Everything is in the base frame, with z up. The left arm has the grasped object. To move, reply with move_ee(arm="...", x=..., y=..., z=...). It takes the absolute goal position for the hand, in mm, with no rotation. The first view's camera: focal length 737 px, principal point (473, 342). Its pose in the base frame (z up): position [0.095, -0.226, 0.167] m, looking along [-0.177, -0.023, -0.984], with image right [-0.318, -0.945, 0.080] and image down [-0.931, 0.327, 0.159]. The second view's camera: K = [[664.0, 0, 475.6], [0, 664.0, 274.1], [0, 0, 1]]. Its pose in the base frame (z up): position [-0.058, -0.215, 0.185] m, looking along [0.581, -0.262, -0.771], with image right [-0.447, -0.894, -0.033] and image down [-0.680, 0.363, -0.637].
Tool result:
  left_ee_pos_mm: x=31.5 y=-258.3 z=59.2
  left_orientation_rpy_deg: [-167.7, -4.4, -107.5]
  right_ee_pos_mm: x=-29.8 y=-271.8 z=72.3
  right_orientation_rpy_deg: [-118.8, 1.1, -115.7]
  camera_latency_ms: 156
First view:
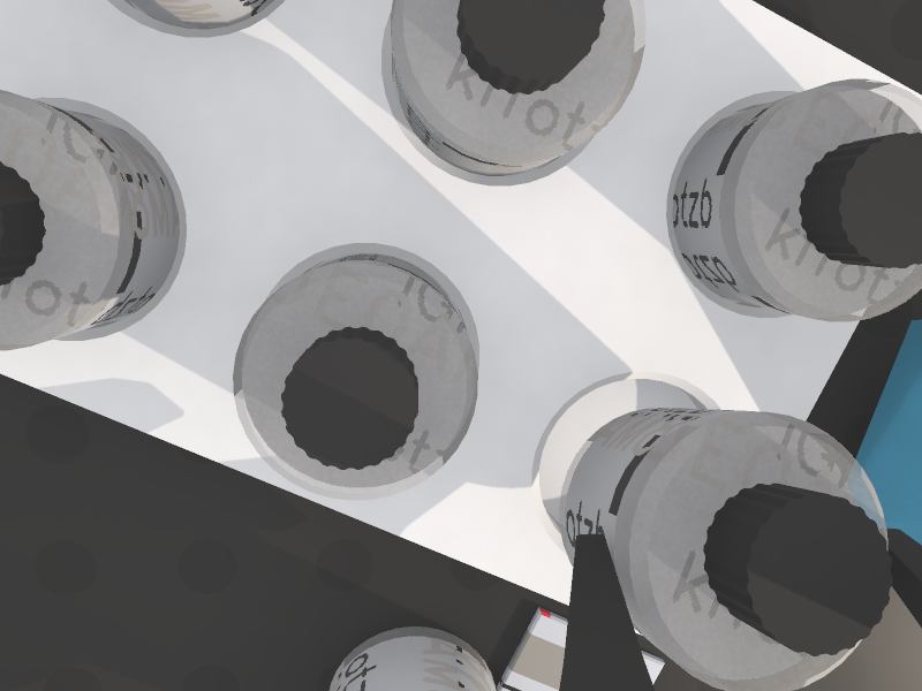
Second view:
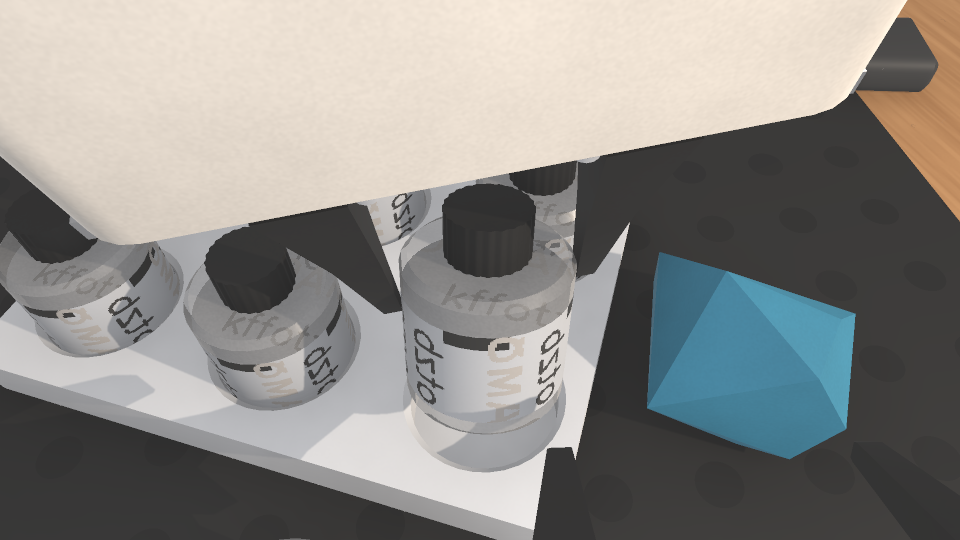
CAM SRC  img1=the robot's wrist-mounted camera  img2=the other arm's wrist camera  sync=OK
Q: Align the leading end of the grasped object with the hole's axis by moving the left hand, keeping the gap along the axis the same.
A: move_ee(arm="left", x=34.0, y=-259.2, z=59.2)
